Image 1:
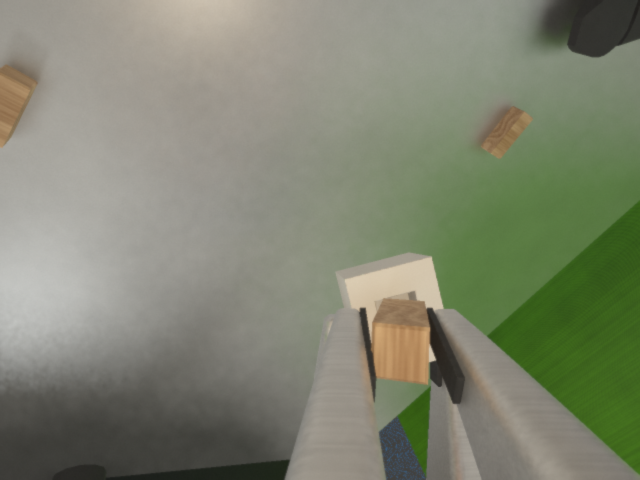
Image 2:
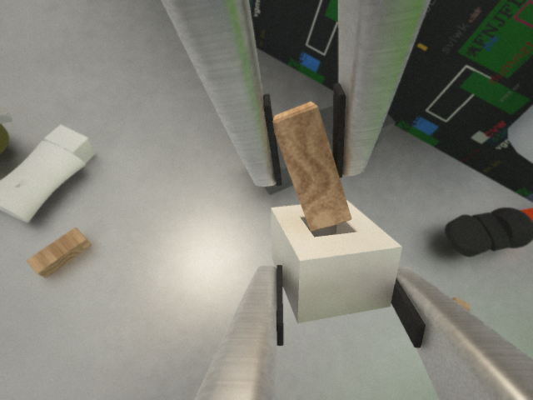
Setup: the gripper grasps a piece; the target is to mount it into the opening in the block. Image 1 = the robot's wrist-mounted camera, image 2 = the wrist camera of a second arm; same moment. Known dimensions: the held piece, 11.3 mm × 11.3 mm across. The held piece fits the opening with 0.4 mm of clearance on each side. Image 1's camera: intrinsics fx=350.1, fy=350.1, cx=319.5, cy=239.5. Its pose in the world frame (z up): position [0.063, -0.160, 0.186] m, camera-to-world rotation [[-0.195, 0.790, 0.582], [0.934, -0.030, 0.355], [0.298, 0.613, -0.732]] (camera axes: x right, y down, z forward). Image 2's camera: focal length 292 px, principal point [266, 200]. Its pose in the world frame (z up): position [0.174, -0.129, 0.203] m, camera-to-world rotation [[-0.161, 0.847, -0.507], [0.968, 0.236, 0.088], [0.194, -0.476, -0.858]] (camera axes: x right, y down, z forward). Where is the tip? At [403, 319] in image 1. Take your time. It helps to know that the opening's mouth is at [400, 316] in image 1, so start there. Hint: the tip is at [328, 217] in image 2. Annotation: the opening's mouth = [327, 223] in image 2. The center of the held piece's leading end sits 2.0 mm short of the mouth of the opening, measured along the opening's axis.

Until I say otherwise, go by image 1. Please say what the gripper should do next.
Tilt the piece's rear end 20 deg to the right, pivoting on its tip. Twist it 15 deg anticlockwise, as seen from its rear end. Then slide it straight in.

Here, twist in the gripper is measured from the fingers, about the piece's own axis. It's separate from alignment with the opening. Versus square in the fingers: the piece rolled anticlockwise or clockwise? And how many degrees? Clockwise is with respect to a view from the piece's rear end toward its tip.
2 deg clockwise

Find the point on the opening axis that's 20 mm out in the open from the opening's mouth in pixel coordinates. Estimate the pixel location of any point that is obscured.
[427, 337]

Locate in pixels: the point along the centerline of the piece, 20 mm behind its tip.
[401, 338]

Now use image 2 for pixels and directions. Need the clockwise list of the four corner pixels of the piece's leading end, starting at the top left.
[310, 215], [343, 205], [349, 220], [313, 231]

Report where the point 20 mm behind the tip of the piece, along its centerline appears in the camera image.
[306, 152]

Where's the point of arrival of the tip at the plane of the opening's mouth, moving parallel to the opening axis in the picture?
[328, 224]

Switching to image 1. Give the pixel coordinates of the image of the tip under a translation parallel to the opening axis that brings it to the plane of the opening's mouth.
[401, 317]
